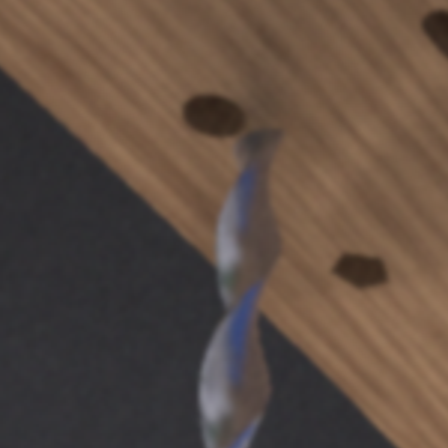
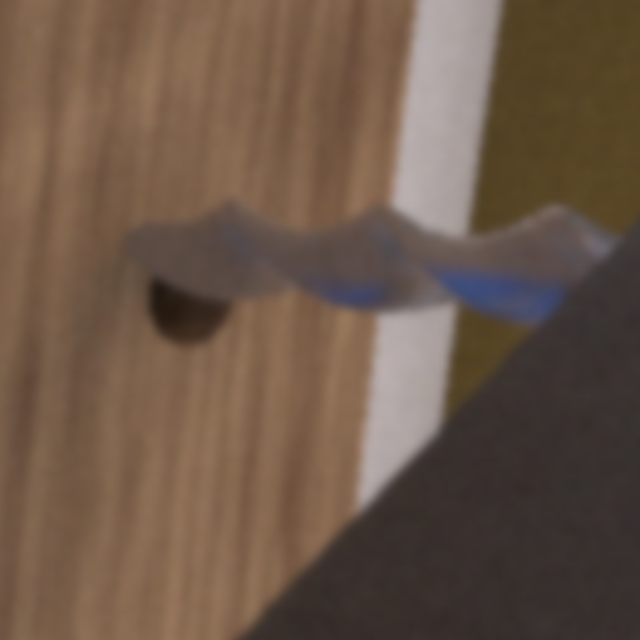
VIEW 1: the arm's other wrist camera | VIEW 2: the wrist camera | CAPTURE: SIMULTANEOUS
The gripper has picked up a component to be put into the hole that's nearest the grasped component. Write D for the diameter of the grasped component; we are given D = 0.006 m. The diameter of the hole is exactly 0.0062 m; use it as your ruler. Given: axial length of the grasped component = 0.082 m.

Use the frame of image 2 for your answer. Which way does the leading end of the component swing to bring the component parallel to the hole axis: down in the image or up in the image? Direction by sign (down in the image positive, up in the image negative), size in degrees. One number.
-6
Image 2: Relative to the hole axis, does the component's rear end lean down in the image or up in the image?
Up
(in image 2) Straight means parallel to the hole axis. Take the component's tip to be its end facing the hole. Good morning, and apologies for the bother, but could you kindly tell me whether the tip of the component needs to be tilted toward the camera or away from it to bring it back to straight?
Toward
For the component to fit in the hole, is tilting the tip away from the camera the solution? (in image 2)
No
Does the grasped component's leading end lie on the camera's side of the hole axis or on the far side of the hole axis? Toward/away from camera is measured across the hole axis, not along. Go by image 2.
Camera's side
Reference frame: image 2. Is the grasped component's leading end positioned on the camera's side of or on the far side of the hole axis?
Camera's side
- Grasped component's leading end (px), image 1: (258, 139)
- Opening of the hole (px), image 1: (214, 116)
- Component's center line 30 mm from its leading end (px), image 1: (231, 422)
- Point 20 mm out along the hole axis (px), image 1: (176, 284)
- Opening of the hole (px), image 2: (191, 296)
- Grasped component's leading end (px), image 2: (166, 244)
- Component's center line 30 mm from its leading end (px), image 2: (464, 262)
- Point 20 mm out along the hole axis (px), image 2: (380, 352)
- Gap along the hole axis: 1.5 mm
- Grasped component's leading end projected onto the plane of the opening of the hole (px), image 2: (153, 240)
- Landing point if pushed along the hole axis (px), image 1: (261, 128)
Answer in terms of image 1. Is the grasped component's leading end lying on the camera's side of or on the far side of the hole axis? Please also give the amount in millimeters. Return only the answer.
Far side, 0.2 mm
